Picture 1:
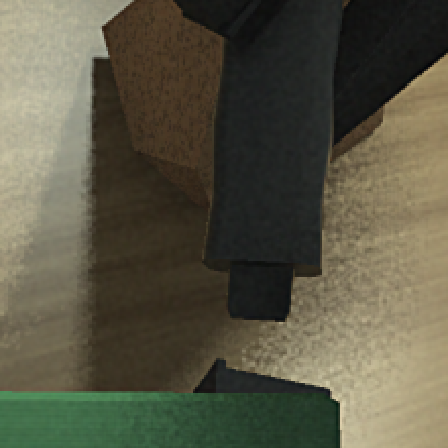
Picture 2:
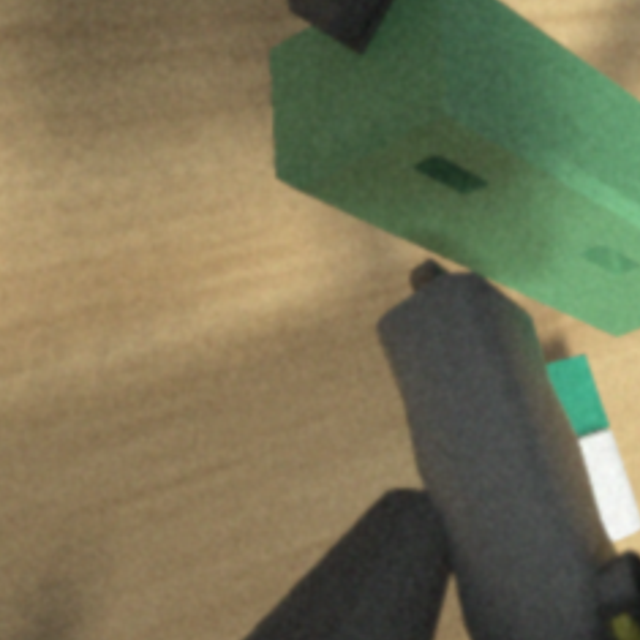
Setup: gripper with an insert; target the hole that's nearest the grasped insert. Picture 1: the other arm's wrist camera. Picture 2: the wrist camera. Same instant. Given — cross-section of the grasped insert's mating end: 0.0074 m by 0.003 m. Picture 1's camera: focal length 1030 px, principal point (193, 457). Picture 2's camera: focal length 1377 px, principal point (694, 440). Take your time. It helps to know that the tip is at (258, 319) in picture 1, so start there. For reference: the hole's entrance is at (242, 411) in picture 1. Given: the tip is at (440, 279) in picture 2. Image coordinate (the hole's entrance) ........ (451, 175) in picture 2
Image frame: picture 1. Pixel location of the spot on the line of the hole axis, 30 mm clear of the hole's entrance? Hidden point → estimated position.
(239, 173)
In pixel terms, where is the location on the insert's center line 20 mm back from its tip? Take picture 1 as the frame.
(272, 145)
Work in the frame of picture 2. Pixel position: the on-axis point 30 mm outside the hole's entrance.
(478, 468)
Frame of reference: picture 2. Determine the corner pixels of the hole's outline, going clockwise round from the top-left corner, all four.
(409, 167), (437, 153), (492, 183), (465, 196)
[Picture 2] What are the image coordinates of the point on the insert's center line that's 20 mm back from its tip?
(498, 450)
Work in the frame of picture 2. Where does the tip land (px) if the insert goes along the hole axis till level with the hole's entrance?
(430, 170)
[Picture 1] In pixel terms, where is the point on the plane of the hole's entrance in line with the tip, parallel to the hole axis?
(259, 413)
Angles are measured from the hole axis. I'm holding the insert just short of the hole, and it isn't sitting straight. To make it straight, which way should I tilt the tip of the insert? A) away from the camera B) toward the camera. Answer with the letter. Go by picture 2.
B
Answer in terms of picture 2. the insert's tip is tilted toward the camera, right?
no
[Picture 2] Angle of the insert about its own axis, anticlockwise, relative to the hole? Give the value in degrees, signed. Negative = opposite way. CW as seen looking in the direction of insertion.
-8
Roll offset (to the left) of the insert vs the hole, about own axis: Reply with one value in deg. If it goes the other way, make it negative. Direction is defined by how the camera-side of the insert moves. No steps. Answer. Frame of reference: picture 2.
-8
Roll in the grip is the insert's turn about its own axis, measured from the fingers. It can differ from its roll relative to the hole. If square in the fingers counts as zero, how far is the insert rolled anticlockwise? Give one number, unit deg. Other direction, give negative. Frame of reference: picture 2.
+28
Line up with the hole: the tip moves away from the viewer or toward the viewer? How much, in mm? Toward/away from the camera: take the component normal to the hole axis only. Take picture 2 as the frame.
away, 1 mm
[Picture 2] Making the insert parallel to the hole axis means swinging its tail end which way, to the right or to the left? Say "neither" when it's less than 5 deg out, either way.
left
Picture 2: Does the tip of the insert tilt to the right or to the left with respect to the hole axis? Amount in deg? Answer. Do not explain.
left, 11 deg
